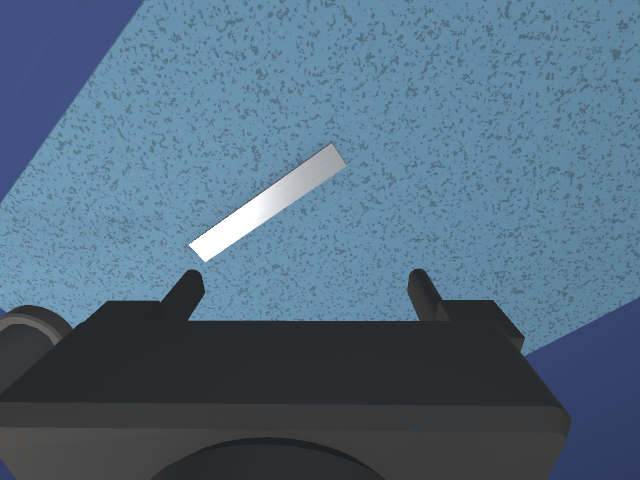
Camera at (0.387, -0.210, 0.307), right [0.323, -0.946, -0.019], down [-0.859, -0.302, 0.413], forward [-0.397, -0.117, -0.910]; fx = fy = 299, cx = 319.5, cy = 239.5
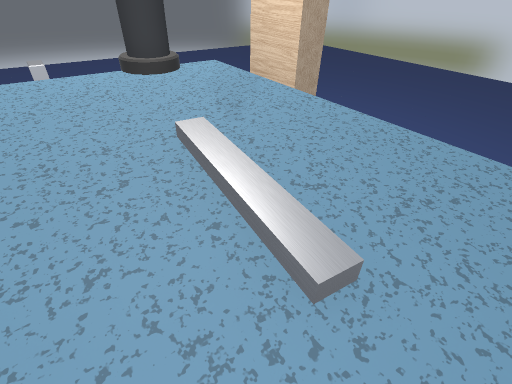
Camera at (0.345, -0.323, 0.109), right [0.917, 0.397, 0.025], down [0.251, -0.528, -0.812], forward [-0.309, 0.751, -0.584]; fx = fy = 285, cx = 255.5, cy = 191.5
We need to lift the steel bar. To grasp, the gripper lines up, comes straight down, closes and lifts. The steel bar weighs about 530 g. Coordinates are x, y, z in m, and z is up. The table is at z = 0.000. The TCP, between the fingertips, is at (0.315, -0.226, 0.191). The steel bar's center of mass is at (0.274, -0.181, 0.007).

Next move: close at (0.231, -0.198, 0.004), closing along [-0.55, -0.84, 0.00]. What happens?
A finger hits the steel bar on the way in.
